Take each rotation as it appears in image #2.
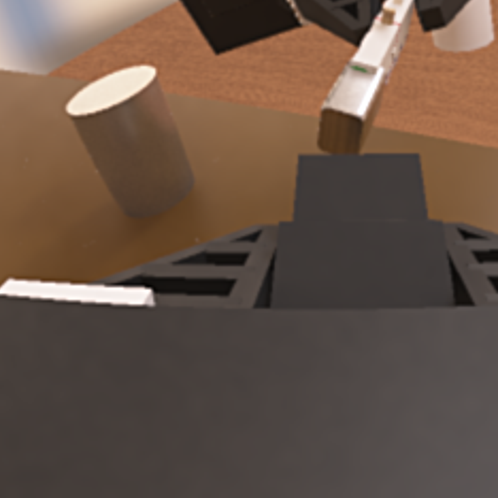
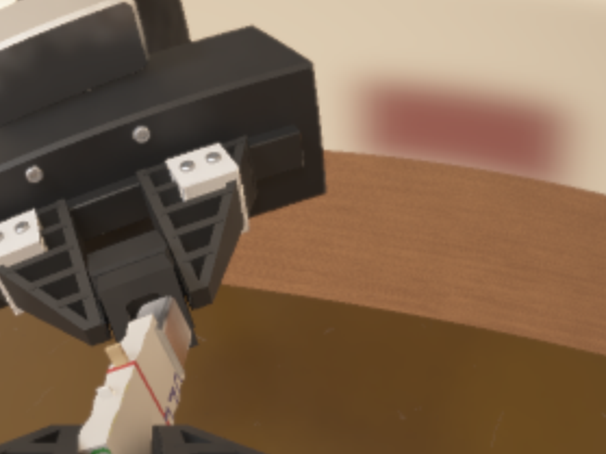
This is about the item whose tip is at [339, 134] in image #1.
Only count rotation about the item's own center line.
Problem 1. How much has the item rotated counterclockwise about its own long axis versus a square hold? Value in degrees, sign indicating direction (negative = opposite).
28.3
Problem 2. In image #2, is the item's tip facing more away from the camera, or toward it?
away
